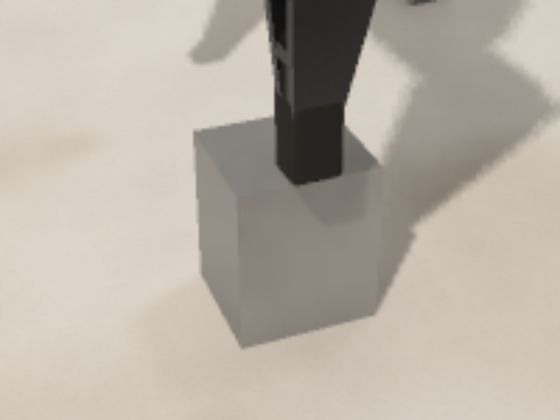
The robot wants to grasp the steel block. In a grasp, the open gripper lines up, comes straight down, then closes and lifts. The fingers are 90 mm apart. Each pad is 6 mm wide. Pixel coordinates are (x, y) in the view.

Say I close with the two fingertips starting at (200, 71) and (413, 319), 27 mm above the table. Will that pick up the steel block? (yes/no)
yes
